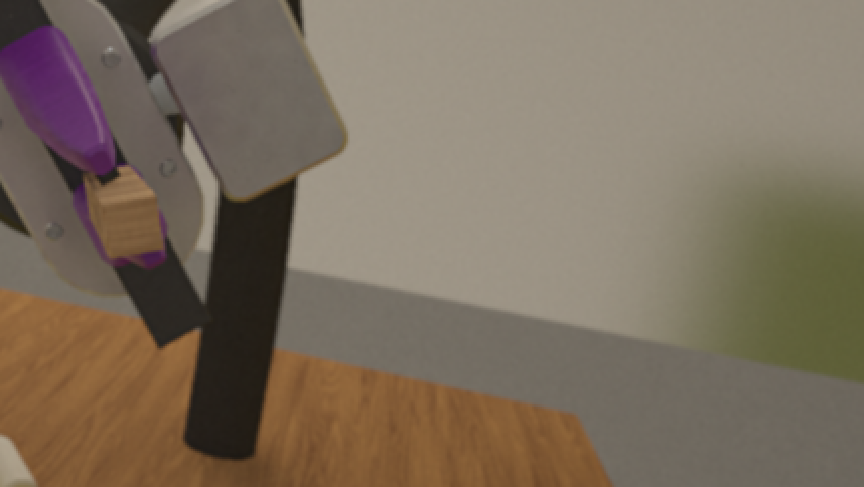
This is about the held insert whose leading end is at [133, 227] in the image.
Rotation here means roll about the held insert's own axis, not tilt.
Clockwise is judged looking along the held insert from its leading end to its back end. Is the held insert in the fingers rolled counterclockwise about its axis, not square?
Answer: No
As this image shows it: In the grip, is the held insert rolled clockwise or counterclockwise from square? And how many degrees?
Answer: 19.7° clockwise
